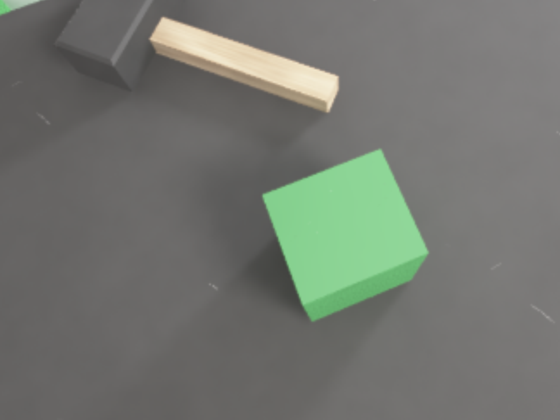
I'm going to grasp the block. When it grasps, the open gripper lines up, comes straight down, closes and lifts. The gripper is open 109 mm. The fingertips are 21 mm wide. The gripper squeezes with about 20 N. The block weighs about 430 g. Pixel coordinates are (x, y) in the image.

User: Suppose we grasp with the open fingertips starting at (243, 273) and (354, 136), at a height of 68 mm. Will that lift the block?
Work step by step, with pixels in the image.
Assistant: Way in: clear.
The fingers overlap it by 31 mm from their tips.
They meet a corner or a slope.
That's too steep for friction to hold.
Answer: No
